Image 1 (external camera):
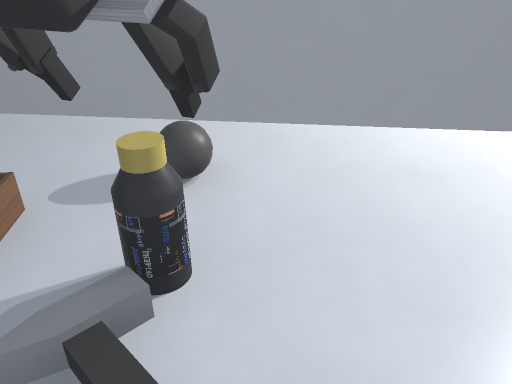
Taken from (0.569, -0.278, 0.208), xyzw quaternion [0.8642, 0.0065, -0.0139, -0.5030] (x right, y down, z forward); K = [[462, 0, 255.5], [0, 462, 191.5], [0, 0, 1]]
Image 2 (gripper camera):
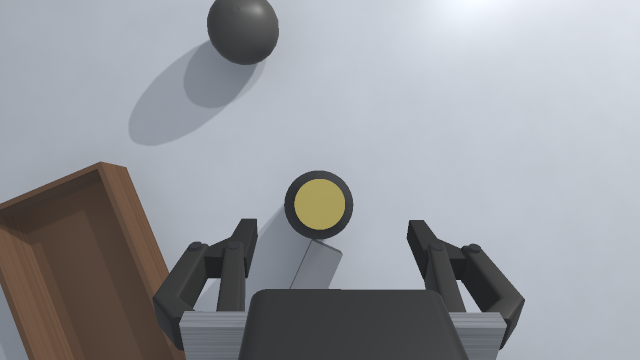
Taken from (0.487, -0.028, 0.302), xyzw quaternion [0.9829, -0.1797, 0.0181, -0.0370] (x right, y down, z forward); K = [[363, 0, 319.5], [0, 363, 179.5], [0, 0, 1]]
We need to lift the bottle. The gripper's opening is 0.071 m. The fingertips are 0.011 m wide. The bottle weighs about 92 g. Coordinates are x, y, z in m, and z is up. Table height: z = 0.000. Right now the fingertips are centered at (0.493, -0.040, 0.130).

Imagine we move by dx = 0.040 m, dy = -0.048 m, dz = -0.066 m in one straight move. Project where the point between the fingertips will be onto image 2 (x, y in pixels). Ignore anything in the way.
(410, 271)

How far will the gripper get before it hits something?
All the way
